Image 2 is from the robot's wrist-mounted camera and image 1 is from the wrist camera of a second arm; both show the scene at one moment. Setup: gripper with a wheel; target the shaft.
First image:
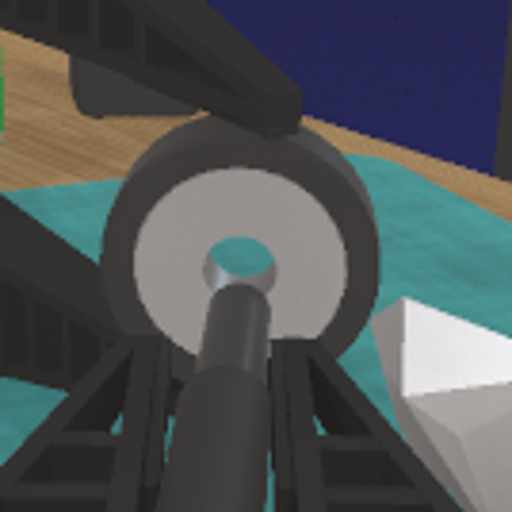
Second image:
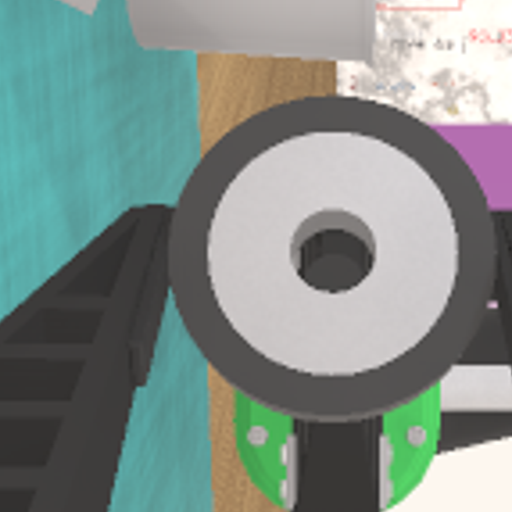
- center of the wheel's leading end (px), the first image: [240, 271]
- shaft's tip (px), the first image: [239, 312]
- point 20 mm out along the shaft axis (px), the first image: [247, 254]
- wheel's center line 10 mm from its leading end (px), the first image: [243, 244]
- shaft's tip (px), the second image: [334, 283]
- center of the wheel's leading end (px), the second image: [333, 267]
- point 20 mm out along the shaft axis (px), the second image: [333, 251]
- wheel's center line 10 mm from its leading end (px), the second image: [333, 251]
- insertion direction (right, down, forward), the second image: [-0.05, 0.24, 0.97]
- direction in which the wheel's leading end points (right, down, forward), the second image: [-0.05, 0.23, 0.97]
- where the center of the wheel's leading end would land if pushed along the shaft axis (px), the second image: [334, 288]
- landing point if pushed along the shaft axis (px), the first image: [233, 312]
